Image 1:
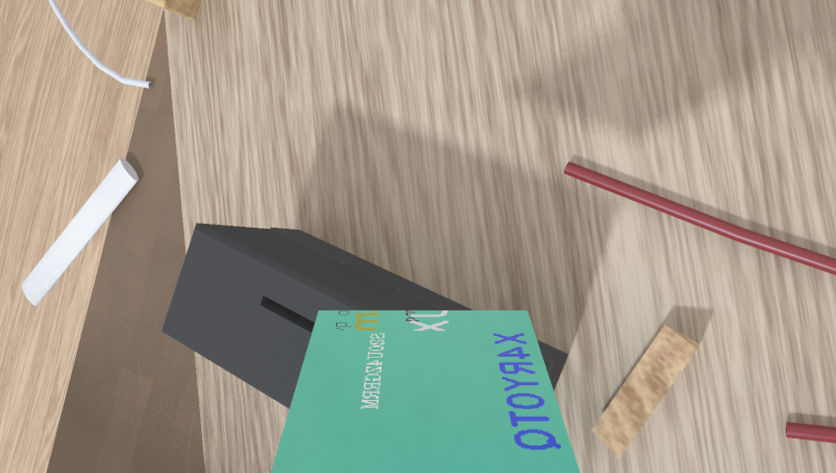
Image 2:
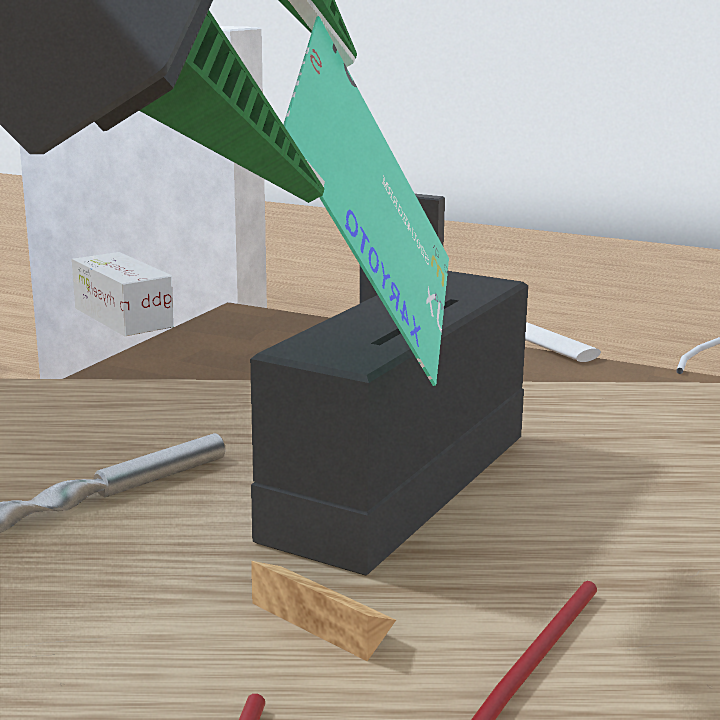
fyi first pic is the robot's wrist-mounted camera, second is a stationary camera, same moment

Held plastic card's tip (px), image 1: [423, 311]
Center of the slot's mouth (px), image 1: [332, 338]
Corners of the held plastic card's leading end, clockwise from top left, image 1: [324, 309], [521, 309], [521, 312], [324, 312]
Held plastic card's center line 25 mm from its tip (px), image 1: [423, 362]
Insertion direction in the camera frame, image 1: [0.43, 0.04, 0.90]
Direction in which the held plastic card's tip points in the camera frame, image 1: [0.00, -0.36, 0.93]
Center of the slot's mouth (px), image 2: [417, 320]
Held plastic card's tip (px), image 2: [441, 318]
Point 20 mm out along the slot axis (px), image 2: [419, 259]
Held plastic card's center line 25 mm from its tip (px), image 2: [405, 254]
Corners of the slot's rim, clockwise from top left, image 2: [370, 343], [450, 299], [459, 300], [379, 345]
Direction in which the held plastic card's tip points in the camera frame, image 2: [0.44, 0.68, 0.59]
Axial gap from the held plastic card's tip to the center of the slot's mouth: 12 mm
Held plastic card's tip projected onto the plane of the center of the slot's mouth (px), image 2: [440, 357]
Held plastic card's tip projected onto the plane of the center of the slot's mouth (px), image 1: [441, 308]
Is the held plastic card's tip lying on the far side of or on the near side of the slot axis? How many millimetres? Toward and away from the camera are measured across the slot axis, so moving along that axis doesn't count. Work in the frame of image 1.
36 mm to the near side
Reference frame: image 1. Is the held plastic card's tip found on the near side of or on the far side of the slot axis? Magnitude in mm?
36 mm to the near side
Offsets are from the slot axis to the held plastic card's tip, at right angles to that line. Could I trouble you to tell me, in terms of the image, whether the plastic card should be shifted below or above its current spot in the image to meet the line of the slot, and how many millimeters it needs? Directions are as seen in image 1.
Below, 3 mm
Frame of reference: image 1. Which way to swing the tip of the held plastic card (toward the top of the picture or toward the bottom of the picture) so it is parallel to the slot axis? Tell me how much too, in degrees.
27° down
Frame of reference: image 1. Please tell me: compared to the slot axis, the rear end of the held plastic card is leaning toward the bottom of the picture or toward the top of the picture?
Down
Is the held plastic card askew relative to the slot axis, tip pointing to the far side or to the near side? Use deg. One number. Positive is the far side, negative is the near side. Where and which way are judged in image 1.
21
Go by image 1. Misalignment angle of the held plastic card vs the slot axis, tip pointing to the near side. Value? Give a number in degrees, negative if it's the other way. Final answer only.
-21
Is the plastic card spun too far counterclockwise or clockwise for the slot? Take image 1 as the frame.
Counterclockwise
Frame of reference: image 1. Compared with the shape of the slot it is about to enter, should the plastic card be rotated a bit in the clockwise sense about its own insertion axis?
Yes
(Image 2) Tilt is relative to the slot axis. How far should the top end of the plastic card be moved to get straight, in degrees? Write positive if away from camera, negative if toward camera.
+24°
